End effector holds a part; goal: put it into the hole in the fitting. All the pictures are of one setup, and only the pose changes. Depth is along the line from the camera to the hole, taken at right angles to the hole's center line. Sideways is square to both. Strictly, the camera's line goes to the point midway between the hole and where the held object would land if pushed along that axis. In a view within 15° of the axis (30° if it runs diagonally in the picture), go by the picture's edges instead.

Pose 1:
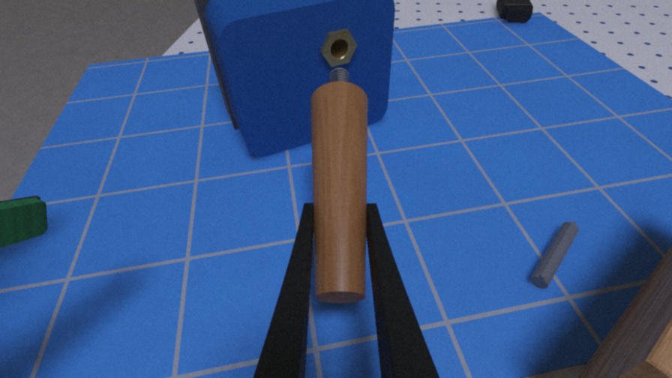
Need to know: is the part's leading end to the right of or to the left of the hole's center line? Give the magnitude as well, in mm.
9.4 mm left
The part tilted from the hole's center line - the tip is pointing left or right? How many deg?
28° right
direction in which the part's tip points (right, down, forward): [0.00, -0.87, 0.49]

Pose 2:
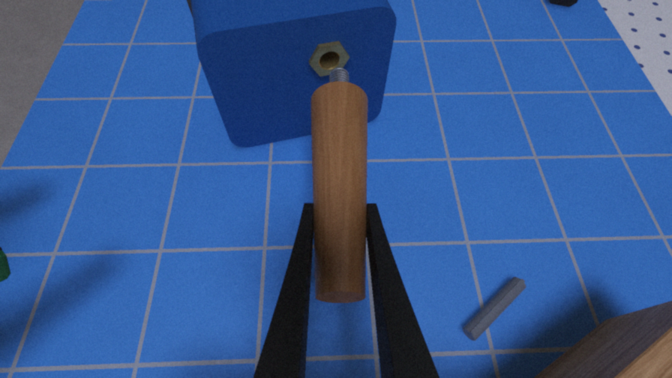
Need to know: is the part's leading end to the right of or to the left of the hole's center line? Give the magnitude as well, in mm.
1.9 mm right
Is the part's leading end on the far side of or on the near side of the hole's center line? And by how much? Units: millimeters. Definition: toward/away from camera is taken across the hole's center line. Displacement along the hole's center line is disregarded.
1.0 mm to the near side
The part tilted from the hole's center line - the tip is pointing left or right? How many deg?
15° right
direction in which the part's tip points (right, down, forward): [0.00, -0.87, 0.49]

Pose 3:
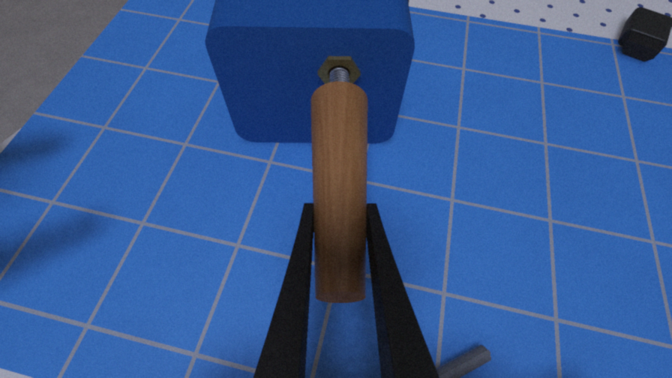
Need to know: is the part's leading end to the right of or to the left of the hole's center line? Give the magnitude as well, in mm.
0.0 mm
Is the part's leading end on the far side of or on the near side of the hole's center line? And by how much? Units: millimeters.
0.0 mm
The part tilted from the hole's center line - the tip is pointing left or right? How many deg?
0°
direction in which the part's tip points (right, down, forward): [0.00, -0.87, 0.49]

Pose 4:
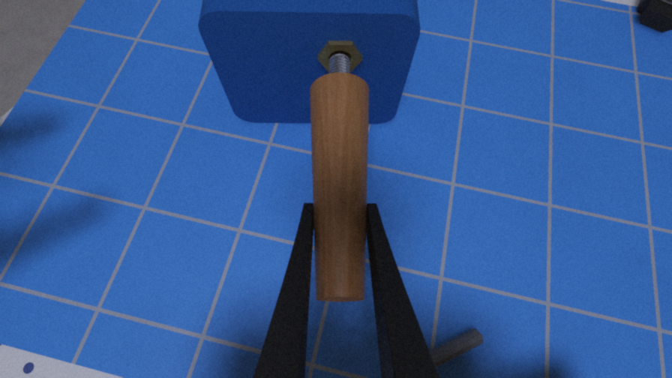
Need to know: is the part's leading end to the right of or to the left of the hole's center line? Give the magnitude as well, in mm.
0.3 mm left
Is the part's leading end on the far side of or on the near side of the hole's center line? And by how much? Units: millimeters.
0.1 mm to the near side
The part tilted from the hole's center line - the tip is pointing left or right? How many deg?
0°
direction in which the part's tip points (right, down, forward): [0.00, -0.93, 0.38]

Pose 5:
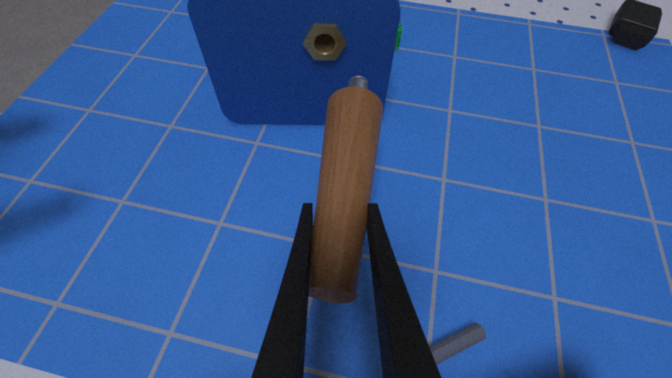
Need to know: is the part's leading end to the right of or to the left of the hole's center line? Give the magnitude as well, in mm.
16.7 mm right
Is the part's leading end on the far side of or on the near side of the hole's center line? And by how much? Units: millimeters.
15.4 mm to the far side
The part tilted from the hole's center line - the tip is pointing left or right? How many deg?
7° right
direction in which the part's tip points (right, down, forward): [0.12, -0.83, 0.54]

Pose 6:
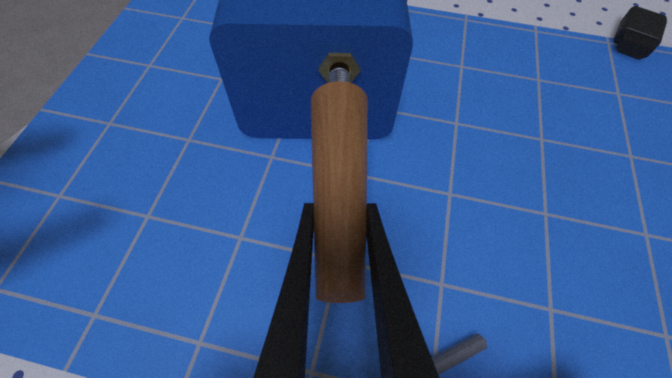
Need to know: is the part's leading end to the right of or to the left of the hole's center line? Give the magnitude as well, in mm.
0.2 mm left
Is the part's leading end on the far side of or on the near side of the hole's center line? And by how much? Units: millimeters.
2.8 mm to the near side
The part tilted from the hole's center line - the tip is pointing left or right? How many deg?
0°
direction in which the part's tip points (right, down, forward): [0.00, -0.87, 0.49]

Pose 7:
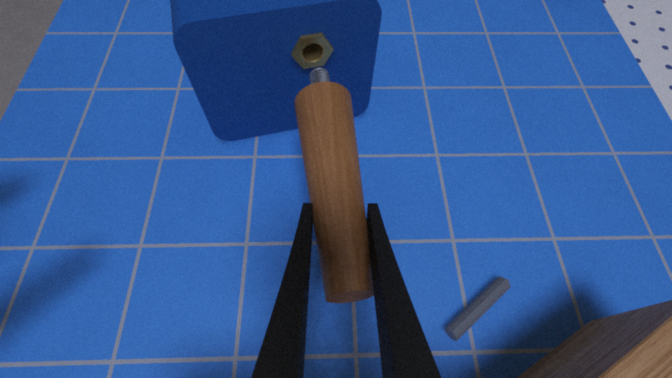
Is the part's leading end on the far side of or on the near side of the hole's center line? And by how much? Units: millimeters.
3.6 mm to the far side
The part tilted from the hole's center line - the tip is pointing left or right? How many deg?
7° right
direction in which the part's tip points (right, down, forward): [-0.12, -0.87, 0.48]

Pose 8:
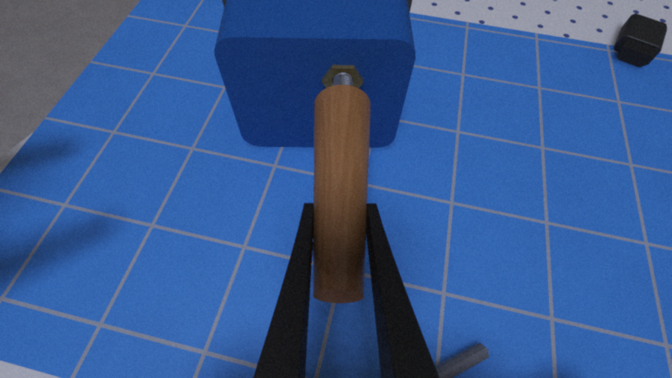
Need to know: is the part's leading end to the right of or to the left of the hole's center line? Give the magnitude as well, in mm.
0.2 mm right
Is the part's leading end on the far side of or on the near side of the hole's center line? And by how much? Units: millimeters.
3.8 mm to the near side
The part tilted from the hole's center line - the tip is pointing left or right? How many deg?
1° right
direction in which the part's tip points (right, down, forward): [0.02, -0.85, 0.52]
